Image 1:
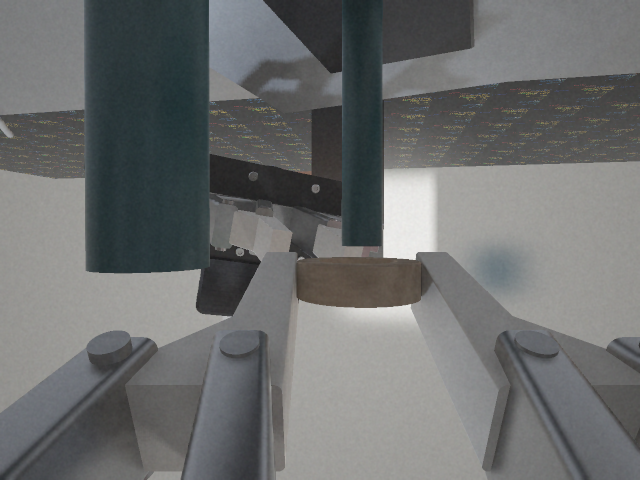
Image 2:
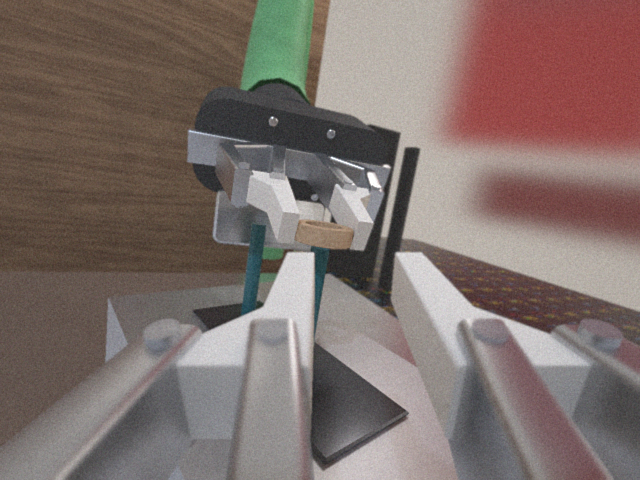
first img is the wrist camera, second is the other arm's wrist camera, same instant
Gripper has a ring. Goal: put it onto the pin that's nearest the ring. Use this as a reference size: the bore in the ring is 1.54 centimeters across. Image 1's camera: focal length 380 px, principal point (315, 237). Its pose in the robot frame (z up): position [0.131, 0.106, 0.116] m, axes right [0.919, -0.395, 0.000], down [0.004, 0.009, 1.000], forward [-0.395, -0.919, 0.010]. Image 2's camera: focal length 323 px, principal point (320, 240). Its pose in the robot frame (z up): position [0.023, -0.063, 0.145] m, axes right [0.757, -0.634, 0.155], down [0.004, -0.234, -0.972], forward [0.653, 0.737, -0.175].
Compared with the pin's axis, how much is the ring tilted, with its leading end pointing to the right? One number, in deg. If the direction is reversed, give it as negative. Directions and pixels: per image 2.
0
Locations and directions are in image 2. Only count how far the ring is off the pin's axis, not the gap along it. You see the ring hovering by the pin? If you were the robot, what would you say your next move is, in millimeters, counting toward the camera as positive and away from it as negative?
-2.0 mm
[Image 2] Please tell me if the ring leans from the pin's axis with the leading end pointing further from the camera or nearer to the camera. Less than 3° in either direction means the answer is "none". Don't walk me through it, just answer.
none
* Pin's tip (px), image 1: (361, 245)
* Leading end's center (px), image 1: (357, 260)
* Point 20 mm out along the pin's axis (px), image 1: (361, 349)
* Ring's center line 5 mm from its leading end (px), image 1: (357, 285)
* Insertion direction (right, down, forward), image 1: [0.00, -1.00, -0.01]
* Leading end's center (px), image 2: (321, 241)
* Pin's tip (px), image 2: (320, 247)
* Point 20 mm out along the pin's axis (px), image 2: (328, 200)
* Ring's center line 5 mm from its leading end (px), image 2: (323, 229)
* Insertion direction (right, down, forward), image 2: [-0.16, 0.97, 0.17]
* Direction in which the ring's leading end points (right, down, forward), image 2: [-0.15, 0.97, 0.17]
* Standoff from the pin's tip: 3.0 mm
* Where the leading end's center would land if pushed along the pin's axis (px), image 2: (320, 248)
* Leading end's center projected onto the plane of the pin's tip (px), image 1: (357, 245)
